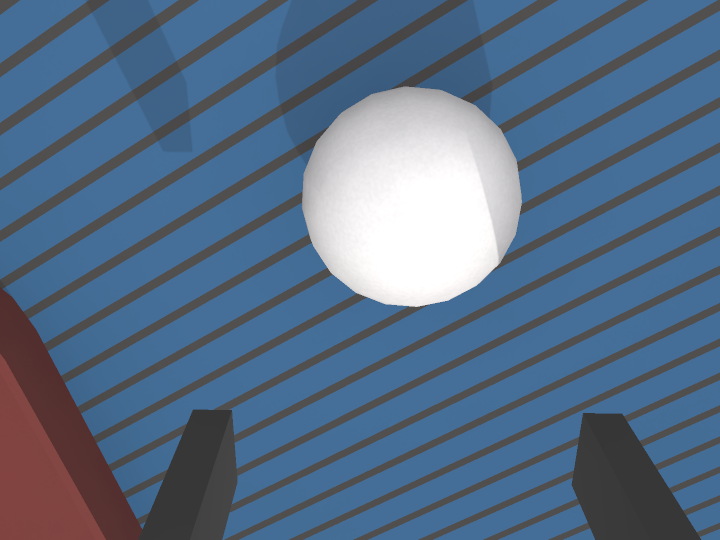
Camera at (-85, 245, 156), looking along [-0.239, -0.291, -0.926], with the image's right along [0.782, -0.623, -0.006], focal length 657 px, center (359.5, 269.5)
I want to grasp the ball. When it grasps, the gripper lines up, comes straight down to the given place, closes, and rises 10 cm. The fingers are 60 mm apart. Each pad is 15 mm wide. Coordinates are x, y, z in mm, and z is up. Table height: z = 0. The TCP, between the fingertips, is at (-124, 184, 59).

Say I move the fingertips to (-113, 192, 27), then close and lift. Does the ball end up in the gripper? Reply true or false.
false

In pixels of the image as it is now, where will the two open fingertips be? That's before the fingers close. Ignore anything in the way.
(273, 297) and (553, 299)
